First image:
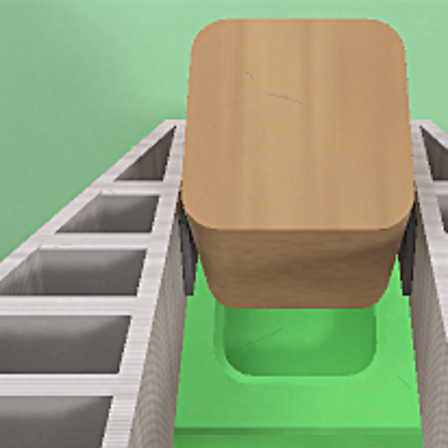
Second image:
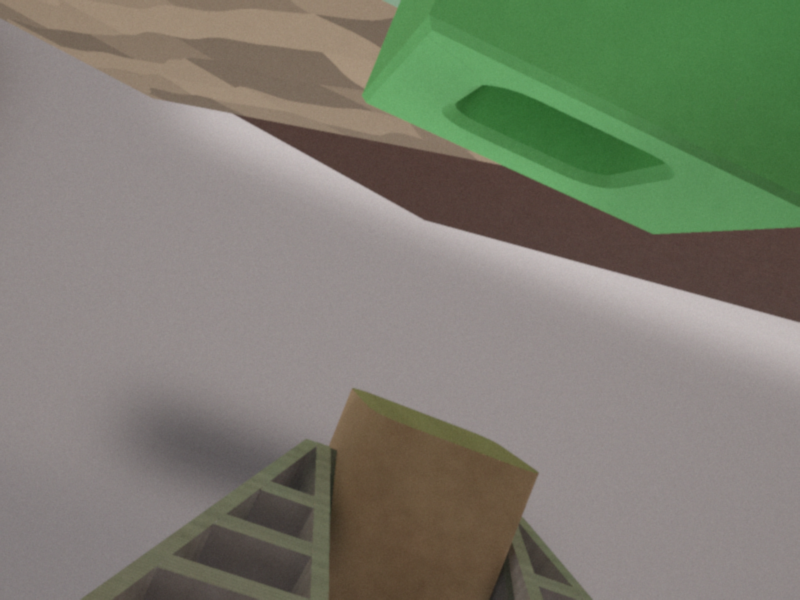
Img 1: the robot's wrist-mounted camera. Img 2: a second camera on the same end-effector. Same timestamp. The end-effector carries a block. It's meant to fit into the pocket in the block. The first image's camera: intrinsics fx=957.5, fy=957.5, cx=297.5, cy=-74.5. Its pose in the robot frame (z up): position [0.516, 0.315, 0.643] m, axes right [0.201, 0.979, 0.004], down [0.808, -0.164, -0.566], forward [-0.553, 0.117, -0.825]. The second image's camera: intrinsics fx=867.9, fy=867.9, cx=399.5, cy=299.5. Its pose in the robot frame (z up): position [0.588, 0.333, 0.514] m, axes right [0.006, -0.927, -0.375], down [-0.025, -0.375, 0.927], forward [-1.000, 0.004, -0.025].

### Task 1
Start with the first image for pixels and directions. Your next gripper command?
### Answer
It's lined up and straight, so guide it straight in.
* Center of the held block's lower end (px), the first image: (297, 216)
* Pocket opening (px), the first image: (299, 292)
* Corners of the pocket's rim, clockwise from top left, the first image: (227, 216), (372, 216), (379, 374), (220, 374)
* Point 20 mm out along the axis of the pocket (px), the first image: (300, 256)
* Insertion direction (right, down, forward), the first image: [0.00, 0.57, 0.82]
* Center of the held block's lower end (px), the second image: (440, 427)
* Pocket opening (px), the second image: (550, 142)
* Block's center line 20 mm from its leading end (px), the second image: (380, 578)
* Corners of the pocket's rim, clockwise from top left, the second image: (443, 117), (495, 84), (678, 171), (593, 187)
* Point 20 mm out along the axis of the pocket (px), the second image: (491, 289)
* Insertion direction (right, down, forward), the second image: [0.38, -0.93, 0.03]
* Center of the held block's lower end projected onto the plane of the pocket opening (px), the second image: (554, 143)
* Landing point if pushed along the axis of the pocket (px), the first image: (297, 293)
